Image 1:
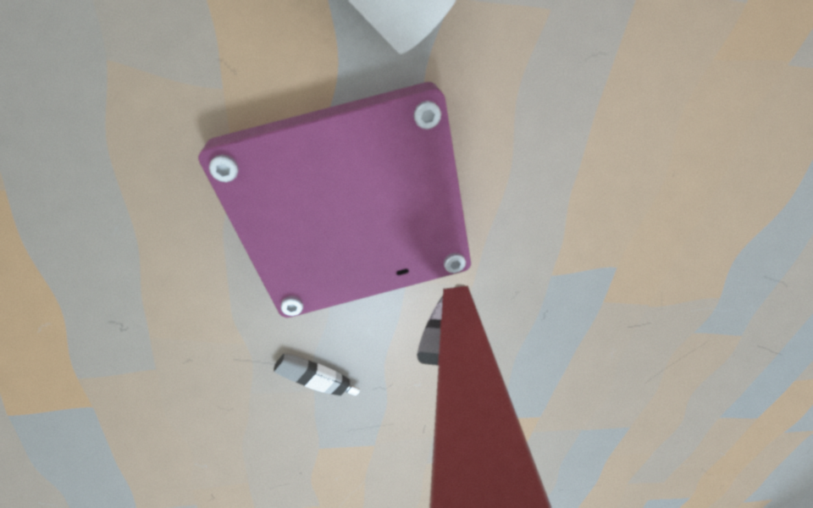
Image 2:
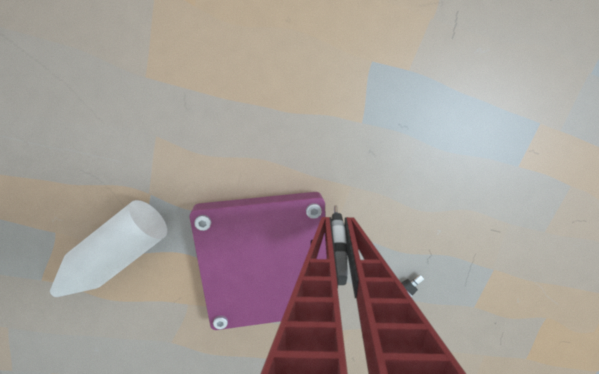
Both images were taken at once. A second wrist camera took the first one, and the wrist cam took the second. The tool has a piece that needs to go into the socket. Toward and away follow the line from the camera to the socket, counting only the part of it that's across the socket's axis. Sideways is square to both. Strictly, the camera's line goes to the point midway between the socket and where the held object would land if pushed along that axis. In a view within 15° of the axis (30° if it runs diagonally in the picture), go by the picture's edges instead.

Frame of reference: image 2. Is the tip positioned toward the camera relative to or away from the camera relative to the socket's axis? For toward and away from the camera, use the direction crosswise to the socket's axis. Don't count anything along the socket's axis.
Toward

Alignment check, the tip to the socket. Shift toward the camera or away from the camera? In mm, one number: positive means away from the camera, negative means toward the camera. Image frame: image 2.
+12.8

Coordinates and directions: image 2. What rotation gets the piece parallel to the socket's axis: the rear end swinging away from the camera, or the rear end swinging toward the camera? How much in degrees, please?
Toward, 22°

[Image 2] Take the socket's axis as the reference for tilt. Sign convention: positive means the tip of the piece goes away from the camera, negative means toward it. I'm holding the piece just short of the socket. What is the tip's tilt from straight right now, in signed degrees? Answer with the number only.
-22

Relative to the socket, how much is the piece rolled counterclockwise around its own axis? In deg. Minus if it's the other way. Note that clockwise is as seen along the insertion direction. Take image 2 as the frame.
-2
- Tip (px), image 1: (460, 286)
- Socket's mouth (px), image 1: (402, 272)
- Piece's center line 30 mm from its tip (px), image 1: (436, 345)
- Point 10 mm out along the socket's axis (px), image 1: (407, 291)
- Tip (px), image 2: (335, 207)
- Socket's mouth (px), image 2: (312, 243)
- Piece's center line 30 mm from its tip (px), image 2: (340, 267)
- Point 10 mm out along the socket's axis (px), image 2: (316, 254)
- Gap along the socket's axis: 1.2 mm
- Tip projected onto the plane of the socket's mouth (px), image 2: (335, 206)
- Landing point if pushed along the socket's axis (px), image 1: (459, 284)
